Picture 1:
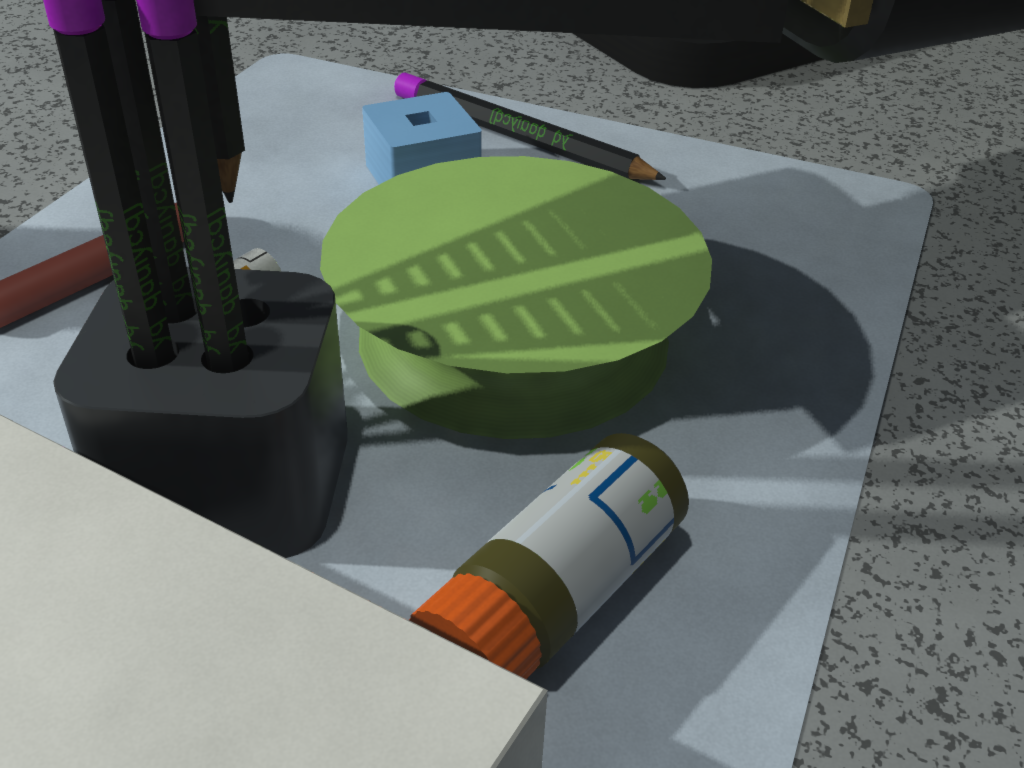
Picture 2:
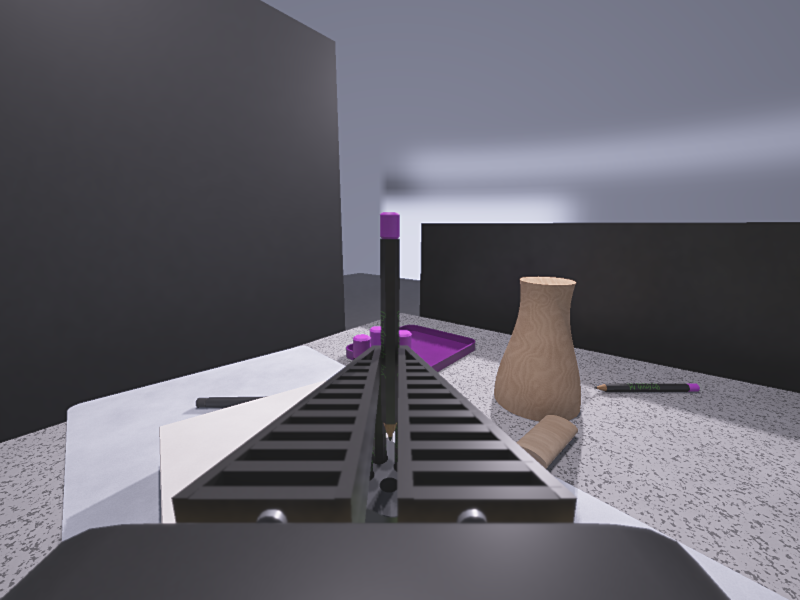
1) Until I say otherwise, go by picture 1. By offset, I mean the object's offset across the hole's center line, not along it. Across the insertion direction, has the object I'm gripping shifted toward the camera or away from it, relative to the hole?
It has shifted away from the camera.
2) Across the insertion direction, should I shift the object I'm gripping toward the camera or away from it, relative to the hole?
I should shift it toward the camera.
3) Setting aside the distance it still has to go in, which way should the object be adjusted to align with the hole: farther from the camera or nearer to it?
Nearer
